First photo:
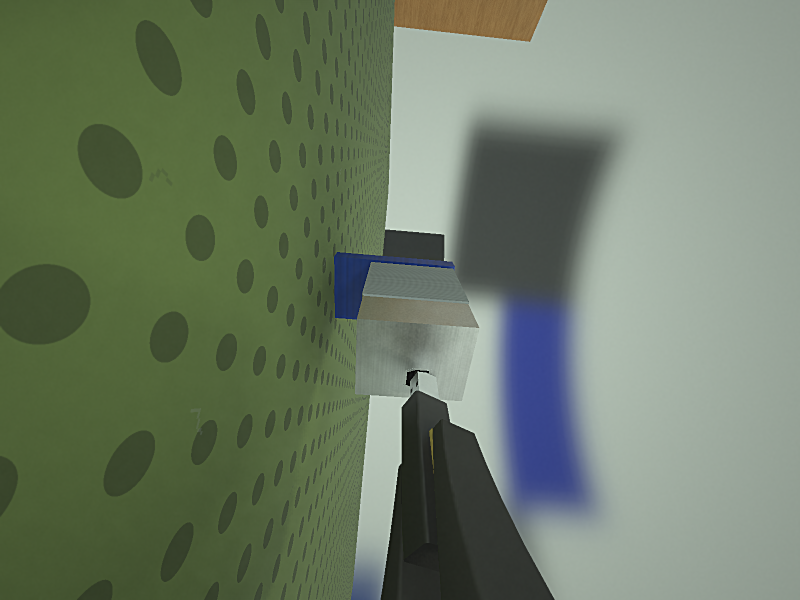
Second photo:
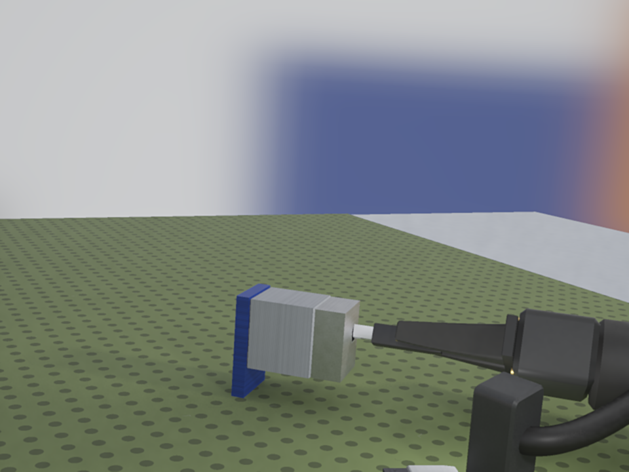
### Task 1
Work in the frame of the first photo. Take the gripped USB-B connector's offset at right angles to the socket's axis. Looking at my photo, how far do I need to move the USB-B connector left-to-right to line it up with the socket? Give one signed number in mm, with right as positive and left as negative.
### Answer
-2 mm
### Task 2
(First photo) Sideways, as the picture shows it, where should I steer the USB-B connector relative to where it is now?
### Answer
Further left
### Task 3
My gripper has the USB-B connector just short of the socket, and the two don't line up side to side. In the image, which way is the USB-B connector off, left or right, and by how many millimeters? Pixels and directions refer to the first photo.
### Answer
Right, 2 mm
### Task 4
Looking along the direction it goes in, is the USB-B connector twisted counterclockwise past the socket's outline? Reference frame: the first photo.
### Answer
No.
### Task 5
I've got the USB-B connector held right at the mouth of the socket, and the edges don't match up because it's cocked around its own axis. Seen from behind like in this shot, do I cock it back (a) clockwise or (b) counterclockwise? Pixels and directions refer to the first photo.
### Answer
b
